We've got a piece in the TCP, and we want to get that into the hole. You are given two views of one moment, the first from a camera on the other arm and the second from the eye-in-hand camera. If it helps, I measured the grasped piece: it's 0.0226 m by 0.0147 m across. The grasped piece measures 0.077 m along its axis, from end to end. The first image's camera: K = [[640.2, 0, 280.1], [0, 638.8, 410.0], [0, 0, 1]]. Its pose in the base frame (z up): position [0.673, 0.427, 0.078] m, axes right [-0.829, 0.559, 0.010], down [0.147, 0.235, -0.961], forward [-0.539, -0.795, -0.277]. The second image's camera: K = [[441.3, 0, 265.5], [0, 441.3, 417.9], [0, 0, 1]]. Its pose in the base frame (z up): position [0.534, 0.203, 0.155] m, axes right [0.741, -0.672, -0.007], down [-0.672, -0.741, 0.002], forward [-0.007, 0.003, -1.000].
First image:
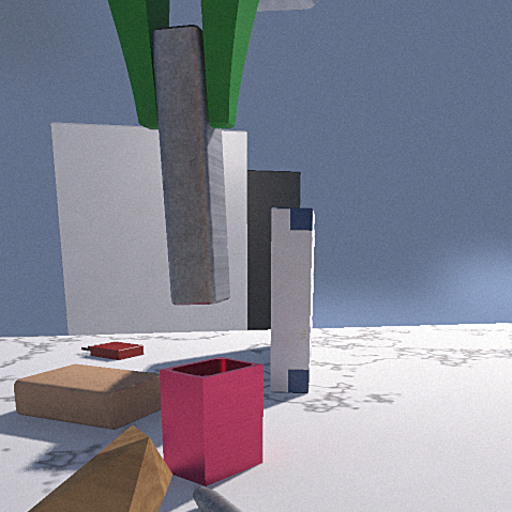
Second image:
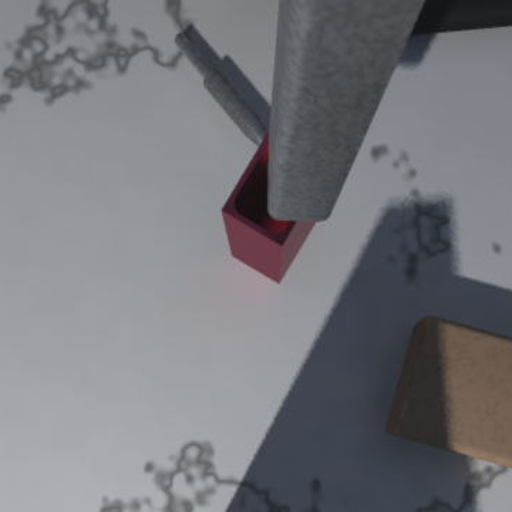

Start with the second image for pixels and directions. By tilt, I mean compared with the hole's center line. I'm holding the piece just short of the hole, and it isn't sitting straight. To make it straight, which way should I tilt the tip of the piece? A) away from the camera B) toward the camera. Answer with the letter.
B
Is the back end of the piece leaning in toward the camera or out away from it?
toward
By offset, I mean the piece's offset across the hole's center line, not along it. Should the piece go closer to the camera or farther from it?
Farther
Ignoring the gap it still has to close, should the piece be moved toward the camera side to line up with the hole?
No
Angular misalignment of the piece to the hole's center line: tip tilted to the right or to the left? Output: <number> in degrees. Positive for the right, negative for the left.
-2.9
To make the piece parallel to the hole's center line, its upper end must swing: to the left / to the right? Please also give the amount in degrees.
Left, 2.9°
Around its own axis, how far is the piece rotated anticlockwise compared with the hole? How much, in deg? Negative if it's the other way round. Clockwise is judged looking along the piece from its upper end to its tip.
+30.0
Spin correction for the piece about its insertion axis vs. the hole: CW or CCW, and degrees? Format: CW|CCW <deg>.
CW 30.0
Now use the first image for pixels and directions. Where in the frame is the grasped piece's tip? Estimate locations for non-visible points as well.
[202, 302]
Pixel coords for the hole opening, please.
[212, 366]
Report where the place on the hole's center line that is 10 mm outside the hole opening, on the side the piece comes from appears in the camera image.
[211, 336]
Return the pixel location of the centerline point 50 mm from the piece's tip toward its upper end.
[191, 137]
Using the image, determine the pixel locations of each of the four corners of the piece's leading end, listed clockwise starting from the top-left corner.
[172, 305], [192, 300], [229, 299], [213, 304]
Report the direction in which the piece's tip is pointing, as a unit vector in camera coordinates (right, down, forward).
[0.03, 0.97, 0.24]
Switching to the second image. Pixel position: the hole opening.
[277, 185]
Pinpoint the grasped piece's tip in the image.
[300, 172]
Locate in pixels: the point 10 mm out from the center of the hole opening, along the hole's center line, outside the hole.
[278, 164]
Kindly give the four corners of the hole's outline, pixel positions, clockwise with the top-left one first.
[274, 132], [325, 162], [280, 238], [229, 208]
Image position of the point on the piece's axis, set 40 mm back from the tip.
[334, 21]
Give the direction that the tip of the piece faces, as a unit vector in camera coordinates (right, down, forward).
[-0.04, -0.03, 1.00]
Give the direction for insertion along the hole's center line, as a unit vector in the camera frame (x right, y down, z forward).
[0.01, 0.00, 1.00]
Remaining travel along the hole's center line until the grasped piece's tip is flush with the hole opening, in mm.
19.7 mm
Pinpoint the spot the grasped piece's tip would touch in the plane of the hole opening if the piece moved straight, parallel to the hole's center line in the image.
[295, 212]
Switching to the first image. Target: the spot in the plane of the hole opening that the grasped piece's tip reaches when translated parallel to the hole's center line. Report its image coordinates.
[203, 361]
